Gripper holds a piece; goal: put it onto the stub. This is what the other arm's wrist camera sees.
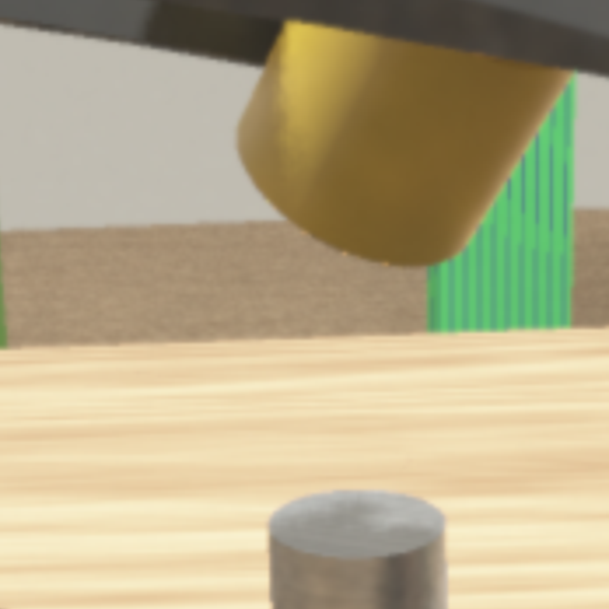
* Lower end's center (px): (354, 179)
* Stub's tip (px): (356, 521)
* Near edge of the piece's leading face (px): (331, 251)
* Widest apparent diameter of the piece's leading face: 259 px
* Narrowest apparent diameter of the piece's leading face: 139 px
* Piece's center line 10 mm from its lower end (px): (421, 57)
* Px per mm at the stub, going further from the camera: 5.5
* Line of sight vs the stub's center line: 68°
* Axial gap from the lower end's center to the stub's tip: 24 mm
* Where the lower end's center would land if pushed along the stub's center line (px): (360, 522)
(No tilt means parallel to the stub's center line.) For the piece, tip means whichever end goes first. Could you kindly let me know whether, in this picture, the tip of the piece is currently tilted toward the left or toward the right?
The tip is tilted toward the left.
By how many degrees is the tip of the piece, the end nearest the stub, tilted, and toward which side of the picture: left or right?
25° to the left
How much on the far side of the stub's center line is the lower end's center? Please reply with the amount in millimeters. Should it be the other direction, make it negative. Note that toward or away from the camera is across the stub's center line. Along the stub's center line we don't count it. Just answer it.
0
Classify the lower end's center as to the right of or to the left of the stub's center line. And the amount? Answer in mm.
0 mm
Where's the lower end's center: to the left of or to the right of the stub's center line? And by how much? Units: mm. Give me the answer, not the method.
0 mm
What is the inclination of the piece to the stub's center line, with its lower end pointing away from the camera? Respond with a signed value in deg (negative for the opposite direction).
25
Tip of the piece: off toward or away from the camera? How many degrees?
Away, 25°
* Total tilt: 35°
